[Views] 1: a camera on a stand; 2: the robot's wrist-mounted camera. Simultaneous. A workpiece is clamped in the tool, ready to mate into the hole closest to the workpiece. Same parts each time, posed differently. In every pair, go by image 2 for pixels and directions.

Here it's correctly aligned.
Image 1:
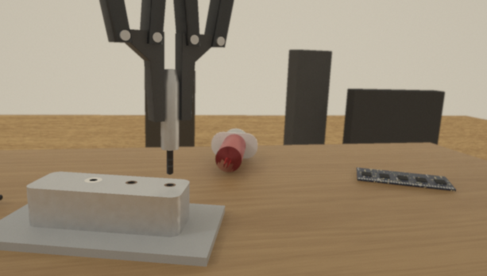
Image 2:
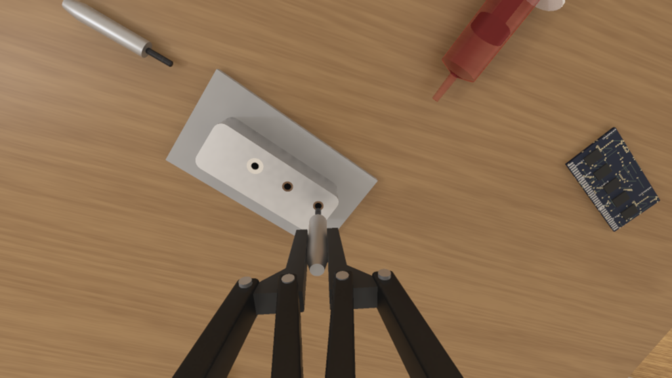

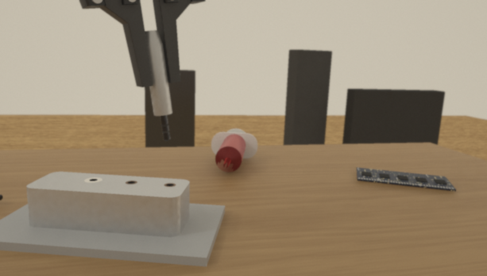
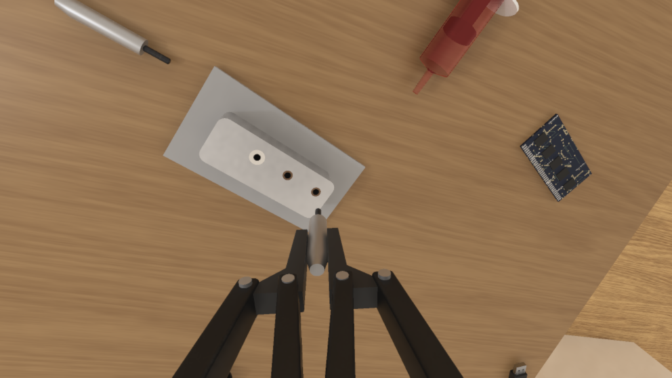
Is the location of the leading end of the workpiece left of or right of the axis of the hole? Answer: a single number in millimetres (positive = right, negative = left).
-1.9

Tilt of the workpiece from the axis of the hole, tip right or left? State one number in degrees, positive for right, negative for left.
8

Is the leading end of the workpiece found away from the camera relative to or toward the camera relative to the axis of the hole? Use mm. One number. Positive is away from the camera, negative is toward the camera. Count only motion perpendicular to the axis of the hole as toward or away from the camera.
0.2
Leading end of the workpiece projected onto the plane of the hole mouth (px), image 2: x=313, y=193

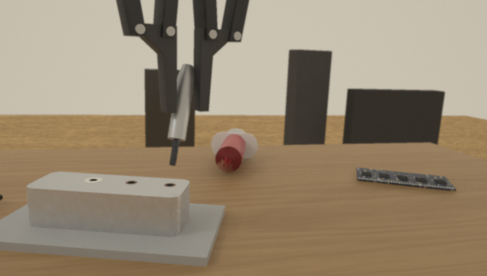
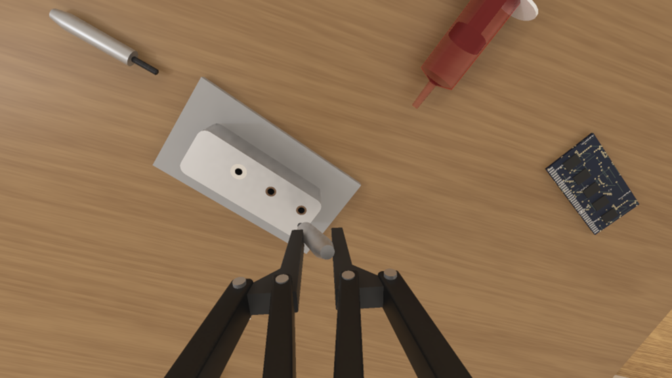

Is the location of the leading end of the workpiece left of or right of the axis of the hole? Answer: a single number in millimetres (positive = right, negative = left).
0.5

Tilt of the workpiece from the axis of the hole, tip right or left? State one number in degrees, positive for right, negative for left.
-13

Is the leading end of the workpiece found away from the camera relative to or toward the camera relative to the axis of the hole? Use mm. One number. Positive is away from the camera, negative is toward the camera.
3.8
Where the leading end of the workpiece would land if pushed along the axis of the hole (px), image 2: x=301, y=216

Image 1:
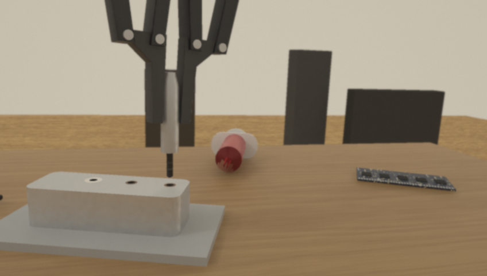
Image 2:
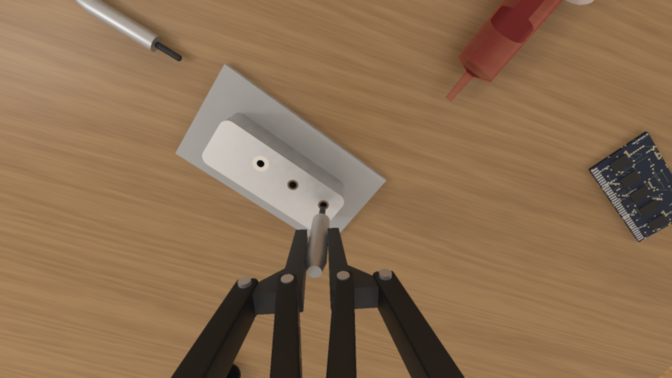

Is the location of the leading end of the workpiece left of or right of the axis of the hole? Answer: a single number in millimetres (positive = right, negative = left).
-0.1

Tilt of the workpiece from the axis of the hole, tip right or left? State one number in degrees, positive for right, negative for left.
0

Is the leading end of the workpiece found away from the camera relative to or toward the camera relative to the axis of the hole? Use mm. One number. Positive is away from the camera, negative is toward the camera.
-0.1
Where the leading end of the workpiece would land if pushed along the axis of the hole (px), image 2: x=323, y=205
